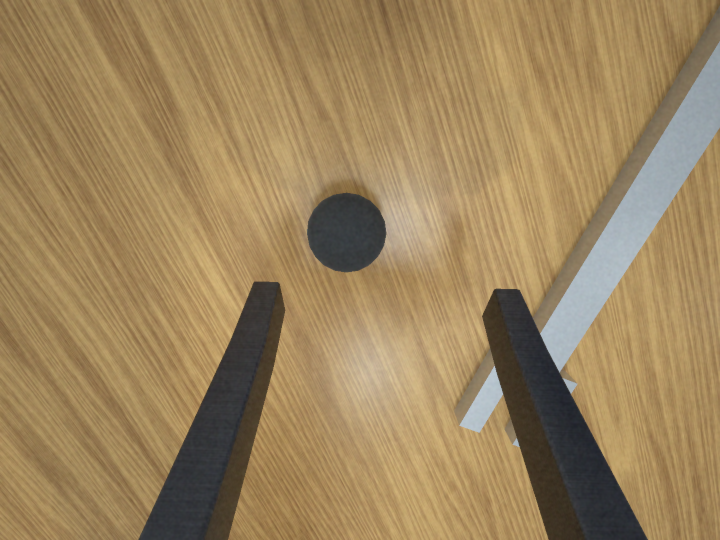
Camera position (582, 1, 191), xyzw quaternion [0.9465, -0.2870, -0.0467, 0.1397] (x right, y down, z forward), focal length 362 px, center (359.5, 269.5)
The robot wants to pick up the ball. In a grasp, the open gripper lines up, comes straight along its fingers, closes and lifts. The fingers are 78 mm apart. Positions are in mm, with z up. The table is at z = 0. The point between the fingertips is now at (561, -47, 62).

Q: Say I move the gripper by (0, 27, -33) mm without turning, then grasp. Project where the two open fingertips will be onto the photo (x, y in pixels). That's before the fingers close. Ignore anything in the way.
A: (261, 225) and (434, 230)

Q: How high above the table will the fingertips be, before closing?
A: 29 mm

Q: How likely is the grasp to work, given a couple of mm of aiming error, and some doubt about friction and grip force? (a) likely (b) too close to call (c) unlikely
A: b
